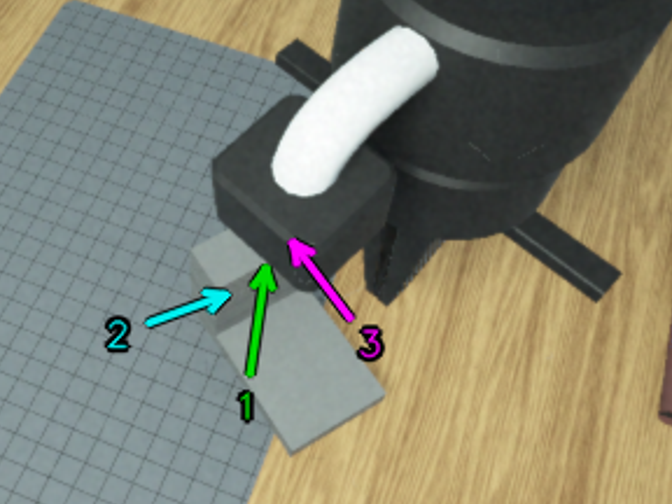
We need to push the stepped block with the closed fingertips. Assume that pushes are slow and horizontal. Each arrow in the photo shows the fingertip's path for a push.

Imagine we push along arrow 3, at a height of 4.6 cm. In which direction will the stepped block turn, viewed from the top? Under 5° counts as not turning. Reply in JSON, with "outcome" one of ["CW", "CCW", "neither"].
{"outcome": "CCW"}
